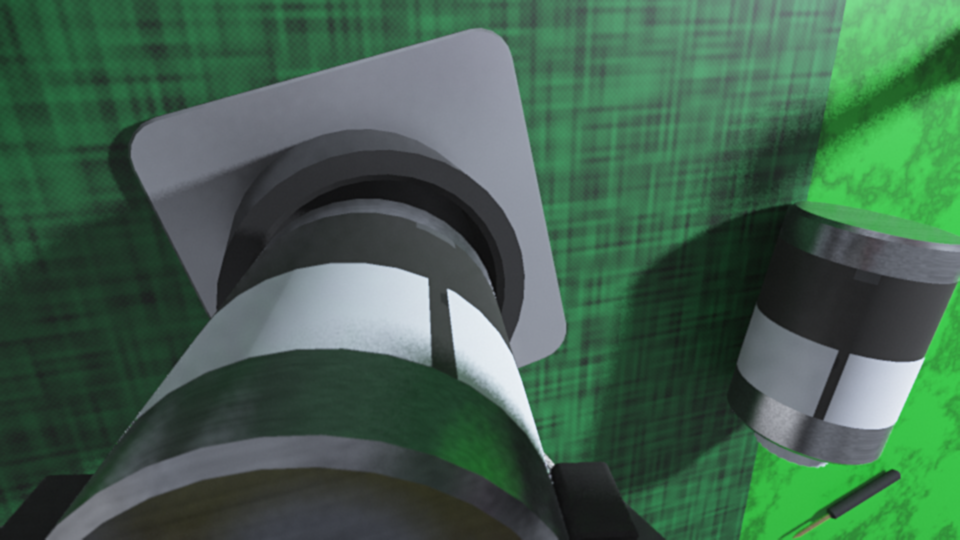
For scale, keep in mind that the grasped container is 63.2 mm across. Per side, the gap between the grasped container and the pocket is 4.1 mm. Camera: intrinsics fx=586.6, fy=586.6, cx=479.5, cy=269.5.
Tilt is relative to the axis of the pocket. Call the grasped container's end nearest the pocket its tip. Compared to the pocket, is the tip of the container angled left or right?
Right.
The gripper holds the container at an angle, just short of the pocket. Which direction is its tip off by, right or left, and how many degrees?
Right, 11.2 degrees
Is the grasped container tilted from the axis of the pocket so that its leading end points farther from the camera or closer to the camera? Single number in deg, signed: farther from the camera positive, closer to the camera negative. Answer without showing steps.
3.8
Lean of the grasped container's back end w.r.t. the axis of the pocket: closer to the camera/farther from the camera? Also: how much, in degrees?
closer, 3.8°
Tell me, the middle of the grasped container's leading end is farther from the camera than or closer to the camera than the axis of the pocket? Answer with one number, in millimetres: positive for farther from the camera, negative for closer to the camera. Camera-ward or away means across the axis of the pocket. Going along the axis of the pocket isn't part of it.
-6
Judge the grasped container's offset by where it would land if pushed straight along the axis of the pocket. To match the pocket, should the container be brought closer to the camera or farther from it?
Farther
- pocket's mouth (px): (382, 302)
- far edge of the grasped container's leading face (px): (404, 409)
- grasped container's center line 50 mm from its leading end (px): (353, 436)
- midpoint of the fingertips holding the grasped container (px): (341, 505)
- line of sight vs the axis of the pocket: 25.8°
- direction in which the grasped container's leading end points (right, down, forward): [-0.10, -0.36, 0.93]
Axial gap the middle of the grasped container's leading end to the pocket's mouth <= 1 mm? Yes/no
no
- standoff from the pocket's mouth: 17 mm
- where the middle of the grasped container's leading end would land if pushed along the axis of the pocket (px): (365, 290)
